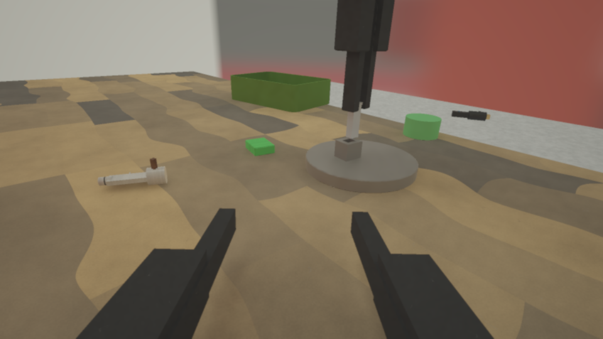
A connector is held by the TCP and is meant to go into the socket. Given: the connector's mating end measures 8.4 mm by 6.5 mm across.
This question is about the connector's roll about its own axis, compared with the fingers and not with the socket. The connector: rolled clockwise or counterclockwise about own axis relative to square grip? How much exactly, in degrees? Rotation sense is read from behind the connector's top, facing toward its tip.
Unclear from this view: probably between 46 degrees clockwise and 1 degree counterclockwise. I'd look again from closer, or from another side.
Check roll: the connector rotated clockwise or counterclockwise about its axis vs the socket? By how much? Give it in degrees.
Hard to tell from this view: somewhere between 15 degrees clockwise and 32 degrees counterclockwise. A closer look or another angle would help.
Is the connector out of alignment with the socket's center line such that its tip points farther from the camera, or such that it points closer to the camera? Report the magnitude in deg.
0 degrees
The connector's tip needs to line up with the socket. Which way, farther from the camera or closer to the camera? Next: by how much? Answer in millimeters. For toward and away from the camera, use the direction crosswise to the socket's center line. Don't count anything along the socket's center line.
Can't tell exactly from this view: somewhere between 11.0 mm closer and 1.0 mm farther. I'd look again from closer, or from another side.
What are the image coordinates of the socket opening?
(348,140)
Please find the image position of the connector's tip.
(351,137)
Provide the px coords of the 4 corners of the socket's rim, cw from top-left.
(342,140), (349,138), (355,140), (347,142)
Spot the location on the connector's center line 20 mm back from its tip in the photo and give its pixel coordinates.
(354,113)
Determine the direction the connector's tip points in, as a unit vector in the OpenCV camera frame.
[-0.03, 0.91, 0.40]
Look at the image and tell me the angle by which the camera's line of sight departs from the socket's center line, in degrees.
72 degrees
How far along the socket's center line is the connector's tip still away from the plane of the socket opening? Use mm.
1.8 mm
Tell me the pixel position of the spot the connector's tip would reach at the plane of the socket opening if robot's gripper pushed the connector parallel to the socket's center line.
(351,139)
